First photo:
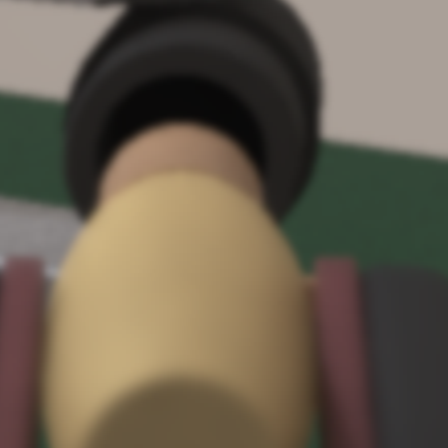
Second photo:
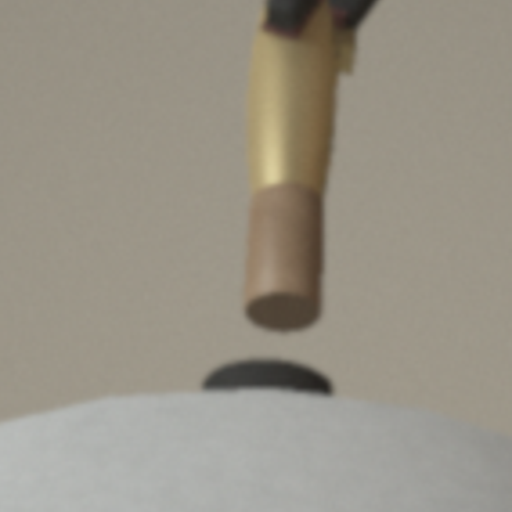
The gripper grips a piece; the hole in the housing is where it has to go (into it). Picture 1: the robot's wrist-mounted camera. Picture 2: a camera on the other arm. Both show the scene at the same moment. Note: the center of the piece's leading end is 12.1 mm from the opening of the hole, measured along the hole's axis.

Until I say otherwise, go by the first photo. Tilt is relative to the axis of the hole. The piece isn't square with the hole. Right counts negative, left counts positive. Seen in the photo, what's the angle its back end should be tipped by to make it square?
2.9°

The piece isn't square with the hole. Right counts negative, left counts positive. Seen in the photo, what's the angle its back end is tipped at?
-2.9°
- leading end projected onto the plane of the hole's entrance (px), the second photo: (280, 389)
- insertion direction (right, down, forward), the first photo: [-0.01, -0.07, 1.00]
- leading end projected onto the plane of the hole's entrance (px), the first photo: (189, 180)
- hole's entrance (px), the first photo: (181, 158)
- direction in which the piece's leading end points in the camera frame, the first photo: [-0.06, -0.08, 0.99]

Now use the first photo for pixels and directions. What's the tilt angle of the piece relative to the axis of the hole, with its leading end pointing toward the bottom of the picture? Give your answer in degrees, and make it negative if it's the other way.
-0.5
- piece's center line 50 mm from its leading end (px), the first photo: (180, 351)
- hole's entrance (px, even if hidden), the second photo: (268, 386)
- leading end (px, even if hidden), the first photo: (181, 204)
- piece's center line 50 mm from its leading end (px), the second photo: (293, 74)
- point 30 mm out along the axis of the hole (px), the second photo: (275, 209)

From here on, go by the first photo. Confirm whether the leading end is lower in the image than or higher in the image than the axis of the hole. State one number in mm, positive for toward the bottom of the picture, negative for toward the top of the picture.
1.7

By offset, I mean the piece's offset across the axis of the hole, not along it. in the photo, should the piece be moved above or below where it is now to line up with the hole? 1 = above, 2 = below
1
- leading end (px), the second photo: (282, 313)
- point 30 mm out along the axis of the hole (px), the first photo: (157, 221)

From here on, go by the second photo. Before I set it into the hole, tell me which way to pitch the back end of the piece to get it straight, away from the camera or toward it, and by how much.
Toward the camera by 2.9°

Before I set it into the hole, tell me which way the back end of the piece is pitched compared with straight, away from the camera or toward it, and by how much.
Away from the camera by 2.9°
